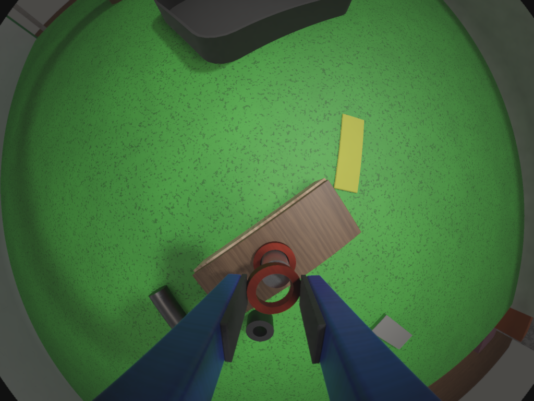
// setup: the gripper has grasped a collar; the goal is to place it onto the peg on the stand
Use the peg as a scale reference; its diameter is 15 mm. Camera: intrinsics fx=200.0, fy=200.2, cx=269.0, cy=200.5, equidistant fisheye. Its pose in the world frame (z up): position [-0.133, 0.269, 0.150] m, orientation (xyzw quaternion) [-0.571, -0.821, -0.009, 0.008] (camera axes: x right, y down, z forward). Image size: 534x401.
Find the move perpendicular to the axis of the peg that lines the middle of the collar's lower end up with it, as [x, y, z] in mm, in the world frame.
[-3.8, 0.9, 0.0]
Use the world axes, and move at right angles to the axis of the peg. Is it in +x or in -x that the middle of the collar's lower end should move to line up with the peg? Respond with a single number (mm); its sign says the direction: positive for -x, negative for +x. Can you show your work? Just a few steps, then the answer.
Move right ≈ 2.6 mm, along [-0.46, 0.89, 0.00]
Move away from the camera ≈ -3.0 mm, along [0.89, 0.46, 0.00]
x: 2.6 × -0.46 + -3.0 × 0.89 = -3.9 mm
Final answer: 3.9
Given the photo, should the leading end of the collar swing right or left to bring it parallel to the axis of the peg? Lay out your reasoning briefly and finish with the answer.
Leading end at [272, 286]
10 mm back along its center line: [277, 296]
If it were straight, that would be at [273, 296]
The difference has a component of 4.2 px right
At about 2.42 px/mm, that's 4.2 / 2.42 = 1.7 mm
Its rear end leans asin(1.7 / 10) = 10° that way, so its leading end points left
Final answer: right
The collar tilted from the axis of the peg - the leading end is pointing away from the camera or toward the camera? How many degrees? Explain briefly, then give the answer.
Leading end at [272, 286]
10 mm back along its center line: [277, 296]
If it were straight, that would be at [273, 296]
The difference has a component of 0.6 px away from the camera
At about 2.07 px/mm, that's 0.6 / 2.07 = 0.3 mm
Its rear end leans asin(0.3 / 10) = 2° that way, so its leading end points toward the camera
Final answer: toward, 2 degrees
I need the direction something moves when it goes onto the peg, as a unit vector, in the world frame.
[0.00, 0.00, -1.00]
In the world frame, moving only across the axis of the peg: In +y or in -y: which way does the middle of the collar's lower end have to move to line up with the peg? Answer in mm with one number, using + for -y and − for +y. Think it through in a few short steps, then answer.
Move right ≈ 2.6 mm, along [-0.46, 0.89, 0.00]
Move away from the camera ≈ -3.0 mm, along [0.89, 0.46, 0.00]
y: 2.6 × 0.89 + -3.0 × 0.46 = 0.9 mm
Final answer: -0.9
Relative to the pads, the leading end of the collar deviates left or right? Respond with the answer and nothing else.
left
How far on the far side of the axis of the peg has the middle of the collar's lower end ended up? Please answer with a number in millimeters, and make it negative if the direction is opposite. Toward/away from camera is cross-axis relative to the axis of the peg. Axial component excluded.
3.0
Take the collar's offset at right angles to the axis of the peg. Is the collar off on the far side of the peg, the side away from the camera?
Yes
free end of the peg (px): [276, 274]
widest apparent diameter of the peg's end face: 31 px
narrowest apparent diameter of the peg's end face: 28 px
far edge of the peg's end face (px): [278, 288]
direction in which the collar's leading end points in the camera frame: [-0.20, -0.01, 0.98]
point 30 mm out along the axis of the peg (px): [281, 304]
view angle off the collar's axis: 28 degrees
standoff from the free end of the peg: 7.0 mm
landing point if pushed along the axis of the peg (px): [272, 280]
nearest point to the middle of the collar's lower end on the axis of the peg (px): [277, 280]
